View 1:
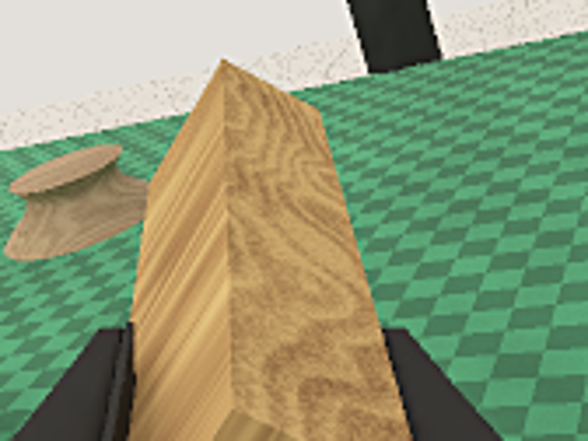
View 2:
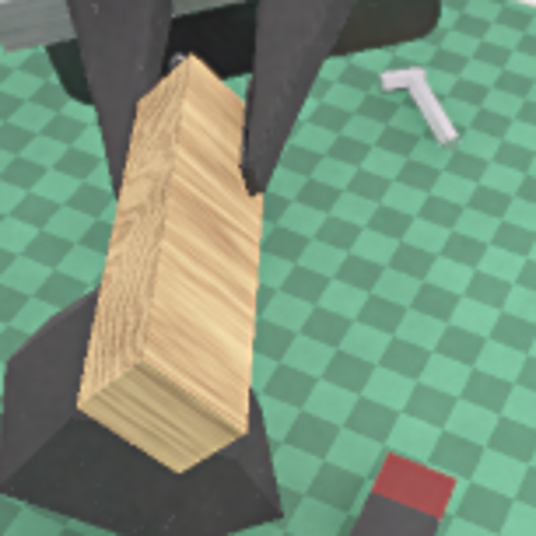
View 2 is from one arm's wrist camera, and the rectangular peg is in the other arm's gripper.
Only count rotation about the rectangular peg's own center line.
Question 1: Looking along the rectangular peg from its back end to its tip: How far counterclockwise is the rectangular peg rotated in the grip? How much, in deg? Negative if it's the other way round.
-29

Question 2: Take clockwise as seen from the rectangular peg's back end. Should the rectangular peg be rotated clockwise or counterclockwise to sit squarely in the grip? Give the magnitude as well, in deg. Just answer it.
counterclockwise, 29 degrees
